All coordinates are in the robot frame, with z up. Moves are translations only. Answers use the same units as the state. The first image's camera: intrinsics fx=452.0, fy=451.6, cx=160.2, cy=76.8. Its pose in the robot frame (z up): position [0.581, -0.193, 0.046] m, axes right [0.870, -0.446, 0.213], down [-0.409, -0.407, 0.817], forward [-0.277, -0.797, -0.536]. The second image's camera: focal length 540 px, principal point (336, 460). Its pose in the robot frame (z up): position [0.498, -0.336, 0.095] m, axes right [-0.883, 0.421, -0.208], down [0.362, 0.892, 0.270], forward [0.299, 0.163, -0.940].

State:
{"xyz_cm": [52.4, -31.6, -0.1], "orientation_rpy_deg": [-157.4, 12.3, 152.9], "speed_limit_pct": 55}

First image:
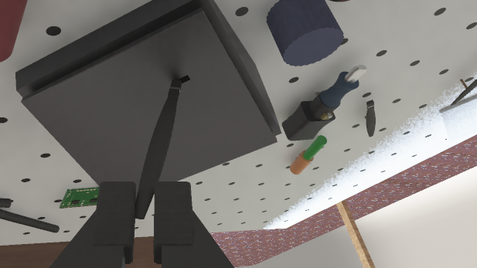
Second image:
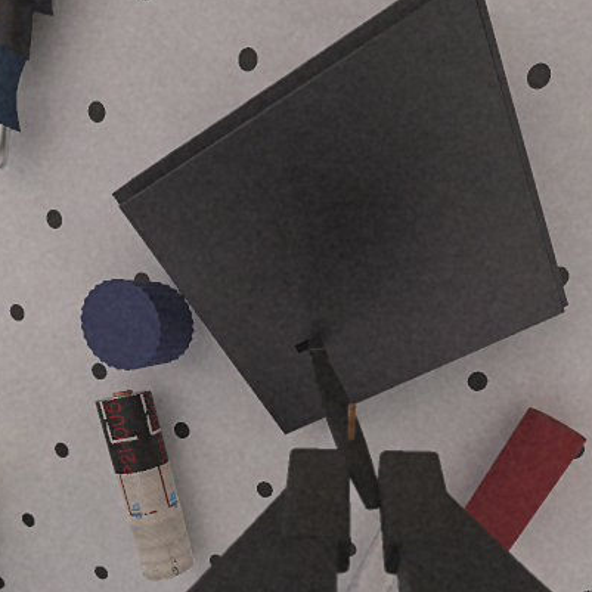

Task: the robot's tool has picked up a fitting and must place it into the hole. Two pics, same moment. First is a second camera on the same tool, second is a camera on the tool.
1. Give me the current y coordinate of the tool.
-31.6
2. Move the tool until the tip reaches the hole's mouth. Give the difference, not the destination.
[0.3, -0.1, 0.0]
